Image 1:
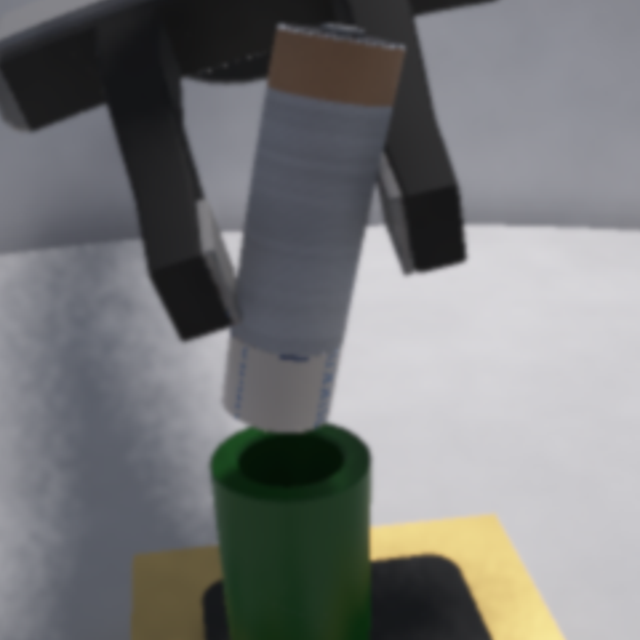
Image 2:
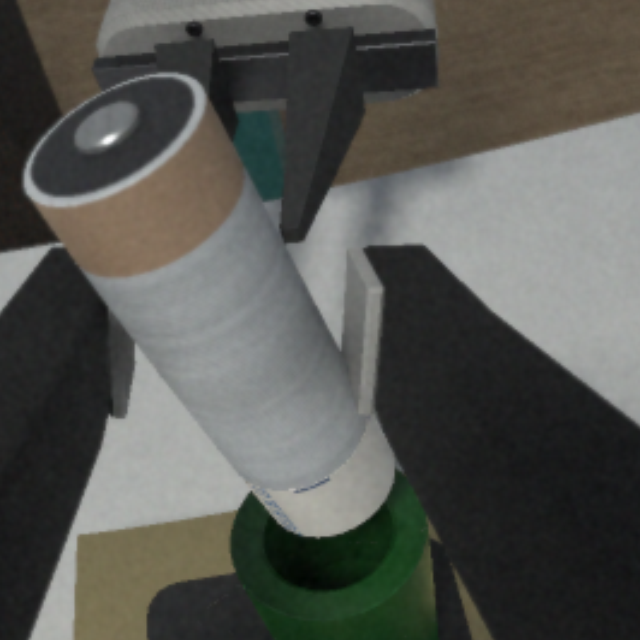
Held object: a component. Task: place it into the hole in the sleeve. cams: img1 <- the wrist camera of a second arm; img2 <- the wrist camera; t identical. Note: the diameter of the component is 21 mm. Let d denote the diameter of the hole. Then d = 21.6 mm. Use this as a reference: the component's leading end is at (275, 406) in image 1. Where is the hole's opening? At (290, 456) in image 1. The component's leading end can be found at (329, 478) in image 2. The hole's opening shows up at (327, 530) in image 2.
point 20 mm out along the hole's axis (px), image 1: (287, 366)
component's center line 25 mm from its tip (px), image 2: (271, 390)
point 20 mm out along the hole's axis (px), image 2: (307, 471)
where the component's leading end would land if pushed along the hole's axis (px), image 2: (340, 515)
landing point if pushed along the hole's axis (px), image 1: (278, 463)

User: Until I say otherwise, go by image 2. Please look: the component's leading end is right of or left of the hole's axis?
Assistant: right

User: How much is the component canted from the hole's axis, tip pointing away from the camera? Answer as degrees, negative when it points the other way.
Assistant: -2

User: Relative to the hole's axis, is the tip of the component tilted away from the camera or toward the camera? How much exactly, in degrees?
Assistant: toward, 2°

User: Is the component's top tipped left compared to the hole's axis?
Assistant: yes

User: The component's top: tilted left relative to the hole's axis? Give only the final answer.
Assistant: yes

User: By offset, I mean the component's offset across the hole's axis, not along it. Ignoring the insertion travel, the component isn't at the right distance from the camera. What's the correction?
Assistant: Bring it closer to the camera.

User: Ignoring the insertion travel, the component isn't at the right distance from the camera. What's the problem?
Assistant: It's too far from the camera.

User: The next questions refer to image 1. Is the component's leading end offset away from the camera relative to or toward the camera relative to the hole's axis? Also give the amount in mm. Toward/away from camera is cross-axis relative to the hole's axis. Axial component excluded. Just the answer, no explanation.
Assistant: toward, 3 mm

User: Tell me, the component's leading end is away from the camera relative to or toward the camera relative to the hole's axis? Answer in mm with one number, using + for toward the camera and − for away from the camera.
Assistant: 3
